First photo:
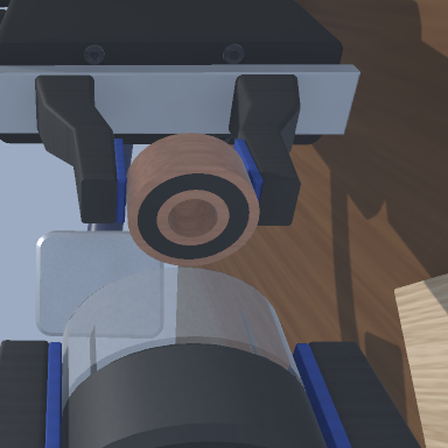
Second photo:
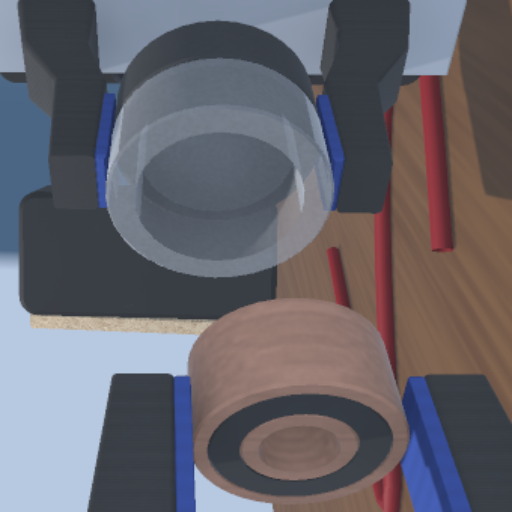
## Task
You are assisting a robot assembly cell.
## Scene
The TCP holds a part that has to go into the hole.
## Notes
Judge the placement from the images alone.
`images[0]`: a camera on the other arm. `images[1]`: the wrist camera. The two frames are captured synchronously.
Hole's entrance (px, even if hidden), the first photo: [169, 343]
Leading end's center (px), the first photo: [192, 218]
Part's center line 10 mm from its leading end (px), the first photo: [185, 185]
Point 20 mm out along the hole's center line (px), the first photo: [153, 251]
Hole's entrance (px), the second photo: [218, 200]
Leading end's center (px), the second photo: [285, 364]
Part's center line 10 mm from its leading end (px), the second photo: [298, 442]
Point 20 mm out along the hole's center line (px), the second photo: [224, 312]
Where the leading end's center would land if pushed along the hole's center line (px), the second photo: [268, 223]
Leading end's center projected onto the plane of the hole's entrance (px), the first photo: [221, 324]
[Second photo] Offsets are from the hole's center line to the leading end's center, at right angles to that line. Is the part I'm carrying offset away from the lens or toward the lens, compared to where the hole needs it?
It's offset away from the lens.
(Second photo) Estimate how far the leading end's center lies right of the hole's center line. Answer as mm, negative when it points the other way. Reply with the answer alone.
7
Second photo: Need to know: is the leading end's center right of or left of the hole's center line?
Right
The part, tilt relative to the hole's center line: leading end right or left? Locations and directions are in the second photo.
Left
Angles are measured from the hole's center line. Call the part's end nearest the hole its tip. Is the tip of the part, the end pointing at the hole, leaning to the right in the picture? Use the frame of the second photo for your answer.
No
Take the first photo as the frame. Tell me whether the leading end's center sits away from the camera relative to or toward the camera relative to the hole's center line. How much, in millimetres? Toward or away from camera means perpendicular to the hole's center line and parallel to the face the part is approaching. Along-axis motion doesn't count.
Toward, 2 mm
